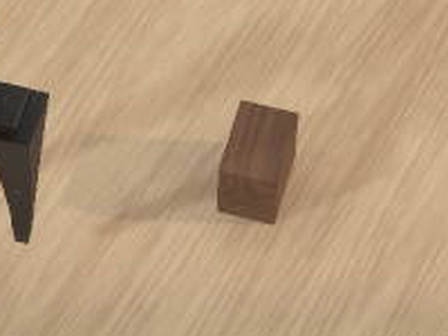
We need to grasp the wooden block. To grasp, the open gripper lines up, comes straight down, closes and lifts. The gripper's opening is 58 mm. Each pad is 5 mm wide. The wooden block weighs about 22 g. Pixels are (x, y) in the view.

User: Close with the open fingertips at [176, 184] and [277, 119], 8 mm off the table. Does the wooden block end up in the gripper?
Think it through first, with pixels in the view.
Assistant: Way in: clear.
The fingers overlap it by 28 mm from their tips.
They meet a corner or a slope.
That's too steep for friction to hold.
Answer: No
